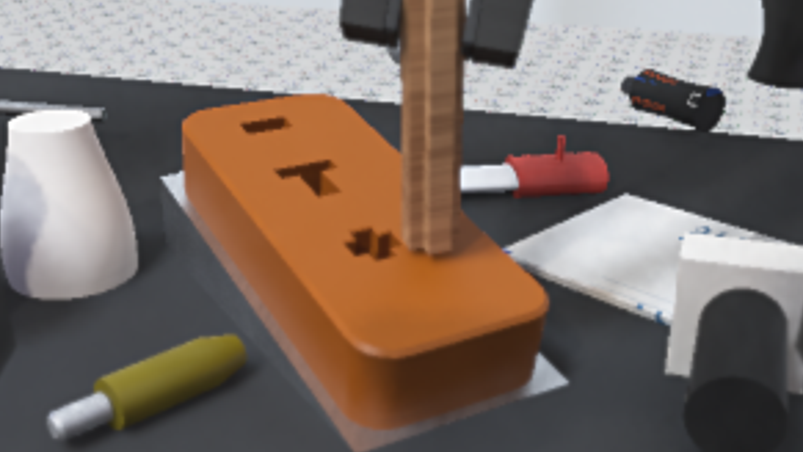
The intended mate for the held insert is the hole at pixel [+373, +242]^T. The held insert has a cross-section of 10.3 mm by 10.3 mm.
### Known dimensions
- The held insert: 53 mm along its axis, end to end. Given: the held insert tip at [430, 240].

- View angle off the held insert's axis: 58 degrees
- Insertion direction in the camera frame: [-0.09, 0.80, 0.59]
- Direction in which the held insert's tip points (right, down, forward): [0.00, 0.81, 0.58]
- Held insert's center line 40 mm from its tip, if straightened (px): [454, 49]
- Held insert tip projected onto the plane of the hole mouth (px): [429, 248]

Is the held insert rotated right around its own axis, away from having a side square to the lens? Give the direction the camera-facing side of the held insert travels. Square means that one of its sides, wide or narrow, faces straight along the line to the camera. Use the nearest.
Yes

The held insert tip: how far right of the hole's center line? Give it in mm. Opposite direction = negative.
11

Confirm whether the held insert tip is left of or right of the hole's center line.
Right

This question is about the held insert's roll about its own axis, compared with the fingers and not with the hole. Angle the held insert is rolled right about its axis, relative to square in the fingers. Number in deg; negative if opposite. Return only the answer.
26

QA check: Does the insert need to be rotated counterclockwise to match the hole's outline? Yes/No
Yes

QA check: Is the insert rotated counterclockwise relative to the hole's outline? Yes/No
No

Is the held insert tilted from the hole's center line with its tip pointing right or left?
Right

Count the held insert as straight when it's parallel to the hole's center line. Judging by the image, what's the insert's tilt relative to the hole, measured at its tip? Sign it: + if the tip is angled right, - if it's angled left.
6°
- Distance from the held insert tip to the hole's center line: 11 mm
